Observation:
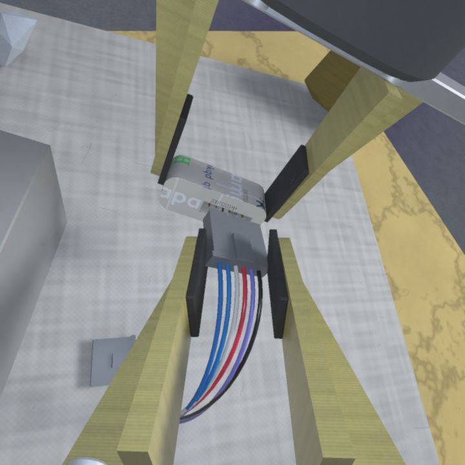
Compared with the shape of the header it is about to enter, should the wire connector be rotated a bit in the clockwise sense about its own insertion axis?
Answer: No
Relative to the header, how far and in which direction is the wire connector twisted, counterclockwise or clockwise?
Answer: It's twisted 5° clockwise.
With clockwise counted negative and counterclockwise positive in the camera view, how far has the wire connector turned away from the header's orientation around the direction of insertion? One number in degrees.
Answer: -5°
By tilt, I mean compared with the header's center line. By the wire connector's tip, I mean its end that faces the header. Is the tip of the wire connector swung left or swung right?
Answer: It's swung left.
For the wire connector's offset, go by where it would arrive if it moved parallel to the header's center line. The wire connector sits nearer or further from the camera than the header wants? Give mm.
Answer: Nearer, 7.6 mm.
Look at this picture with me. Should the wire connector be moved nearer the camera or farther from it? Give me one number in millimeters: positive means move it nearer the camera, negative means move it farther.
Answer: -7.6 mm
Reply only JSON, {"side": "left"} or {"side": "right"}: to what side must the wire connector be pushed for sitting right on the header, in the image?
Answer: {"side": "left"}
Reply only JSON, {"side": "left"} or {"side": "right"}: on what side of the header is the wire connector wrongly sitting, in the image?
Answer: {"side": "right"}
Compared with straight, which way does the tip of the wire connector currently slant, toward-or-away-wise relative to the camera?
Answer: Toward the camera
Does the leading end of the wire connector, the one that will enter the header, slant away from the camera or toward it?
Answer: toward
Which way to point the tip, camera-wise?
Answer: Away from the camera.
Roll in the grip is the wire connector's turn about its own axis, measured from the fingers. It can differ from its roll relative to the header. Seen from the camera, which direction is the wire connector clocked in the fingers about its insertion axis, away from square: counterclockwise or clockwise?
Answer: clockwise
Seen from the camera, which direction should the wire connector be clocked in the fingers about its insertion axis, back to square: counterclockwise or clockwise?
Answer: counterclockwise
